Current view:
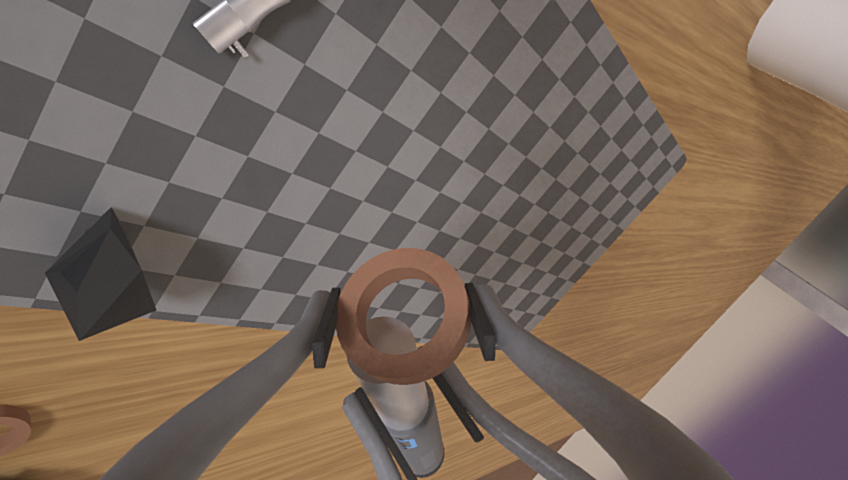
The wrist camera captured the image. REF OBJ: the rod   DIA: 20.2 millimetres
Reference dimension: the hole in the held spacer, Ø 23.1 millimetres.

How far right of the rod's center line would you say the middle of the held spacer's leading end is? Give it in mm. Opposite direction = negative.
9
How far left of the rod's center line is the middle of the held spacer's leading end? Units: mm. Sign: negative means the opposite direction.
-9
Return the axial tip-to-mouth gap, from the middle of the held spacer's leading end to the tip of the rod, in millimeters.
14 mm
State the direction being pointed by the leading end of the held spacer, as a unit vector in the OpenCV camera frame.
[0.22, 0.46, 0.86]
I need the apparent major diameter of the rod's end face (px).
71 px
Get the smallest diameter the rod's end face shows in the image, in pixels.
65 px
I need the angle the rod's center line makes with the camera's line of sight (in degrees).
23 degrees
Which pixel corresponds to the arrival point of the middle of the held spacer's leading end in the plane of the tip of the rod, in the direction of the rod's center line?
[412, 339]
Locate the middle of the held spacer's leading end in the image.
[407, 318]
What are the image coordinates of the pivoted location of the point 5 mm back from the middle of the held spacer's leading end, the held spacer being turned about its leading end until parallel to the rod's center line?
[405, 310]
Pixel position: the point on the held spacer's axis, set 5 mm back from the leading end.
[402, 312]
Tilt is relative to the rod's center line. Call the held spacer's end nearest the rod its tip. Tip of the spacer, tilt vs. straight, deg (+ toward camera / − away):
-2°
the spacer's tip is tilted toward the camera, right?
no
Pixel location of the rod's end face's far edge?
[372, 318]
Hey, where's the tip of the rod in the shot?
[381, 348]
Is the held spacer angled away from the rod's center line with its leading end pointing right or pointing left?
Right
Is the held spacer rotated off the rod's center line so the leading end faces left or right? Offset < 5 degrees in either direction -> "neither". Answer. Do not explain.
Right
